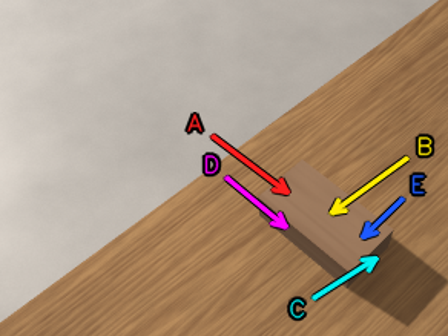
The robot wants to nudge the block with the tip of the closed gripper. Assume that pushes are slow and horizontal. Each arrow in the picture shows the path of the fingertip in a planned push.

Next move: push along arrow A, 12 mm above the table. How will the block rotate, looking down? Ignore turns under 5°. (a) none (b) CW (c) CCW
a

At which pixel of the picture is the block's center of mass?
(323, 222)

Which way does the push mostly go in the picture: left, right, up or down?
right

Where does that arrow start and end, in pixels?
From (213, 136) to (287, 192)
